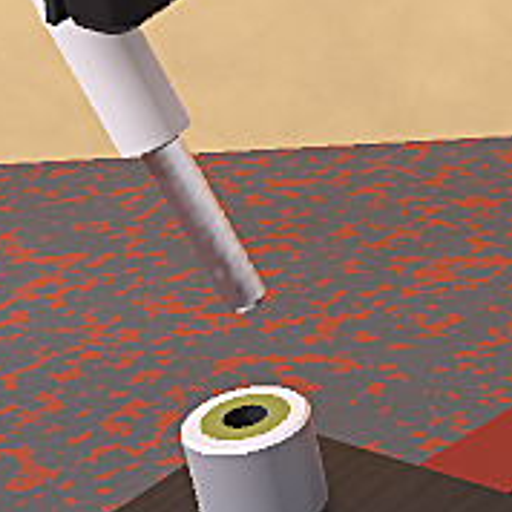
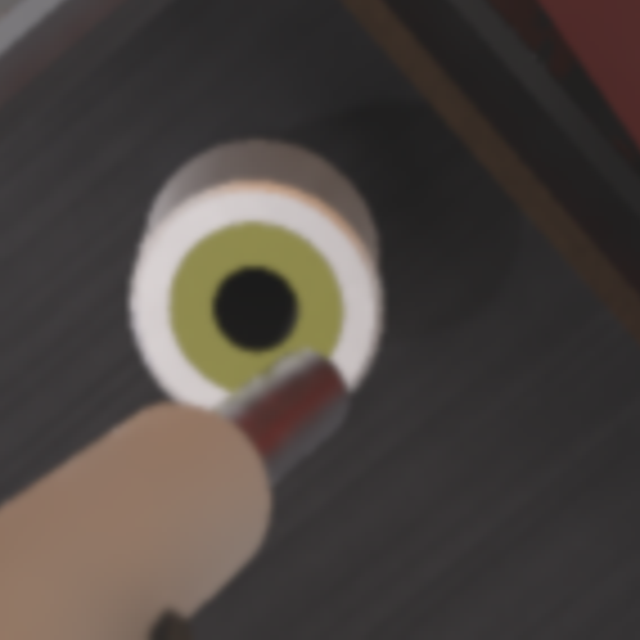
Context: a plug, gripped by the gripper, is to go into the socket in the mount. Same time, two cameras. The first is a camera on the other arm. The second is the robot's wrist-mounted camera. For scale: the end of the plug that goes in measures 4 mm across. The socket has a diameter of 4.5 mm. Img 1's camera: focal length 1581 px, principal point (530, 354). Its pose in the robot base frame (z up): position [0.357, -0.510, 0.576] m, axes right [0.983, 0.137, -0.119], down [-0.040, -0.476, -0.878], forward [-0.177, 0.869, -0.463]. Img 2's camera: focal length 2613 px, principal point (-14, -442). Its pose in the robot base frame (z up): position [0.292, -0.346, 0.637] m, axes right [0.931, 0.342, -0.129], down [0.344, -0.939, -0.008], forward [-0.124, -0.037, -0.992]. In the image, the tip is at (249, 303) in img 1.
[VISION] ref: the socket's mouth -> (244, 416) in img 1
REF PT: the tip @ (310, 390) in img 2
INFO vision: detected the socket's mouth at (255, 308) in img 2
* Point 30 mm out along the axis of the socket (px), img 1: (177, 128)
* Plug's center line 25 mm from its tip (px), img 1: (117, 68)
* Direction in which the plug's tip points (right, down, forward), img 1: [0.39, 0.81, 0.43]
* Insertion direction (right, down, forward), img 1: [0.12, 0.88, 0.46]
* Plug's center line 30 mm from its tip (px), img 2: (77, 579)
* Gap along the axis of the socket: 12.0 mm
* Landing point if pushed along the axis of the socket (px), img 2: (312, 318)
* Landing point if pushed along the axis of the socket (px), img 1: (274, 412)
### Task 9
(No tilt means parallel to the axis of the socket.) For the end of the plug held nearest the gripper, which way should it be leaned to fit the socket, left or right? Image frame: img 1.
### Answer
right
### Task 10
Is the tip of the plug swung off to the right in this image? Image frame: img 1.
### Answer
Yes.
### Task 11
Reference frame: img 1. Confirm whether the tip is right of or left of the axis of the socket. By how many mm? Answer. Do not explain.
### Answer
Right, 2.9 mm
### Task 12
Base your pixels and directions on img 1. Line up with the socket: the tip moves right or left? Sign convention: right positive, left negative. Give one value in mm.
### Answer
-2.9
